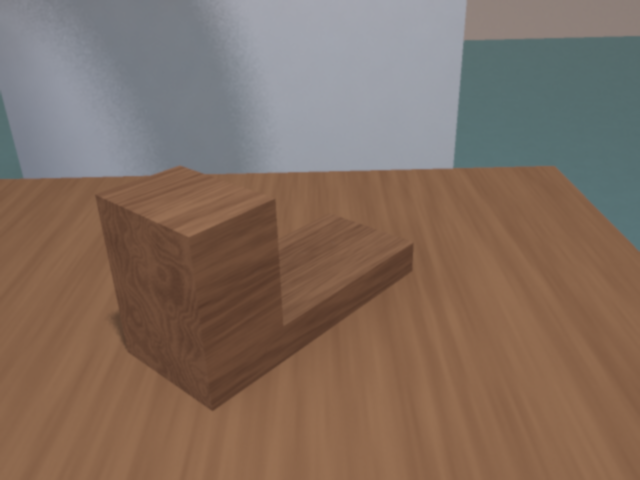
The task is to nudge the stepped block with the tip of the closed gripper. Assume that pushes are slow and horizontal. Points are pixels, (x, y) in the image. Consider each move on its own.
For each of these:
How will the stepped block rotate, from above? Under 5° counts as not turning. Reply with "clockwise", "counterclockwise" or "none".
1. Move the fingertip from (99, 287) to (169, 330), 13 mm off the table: counterclockwise
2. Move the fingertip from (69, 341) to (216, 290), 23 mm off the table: none
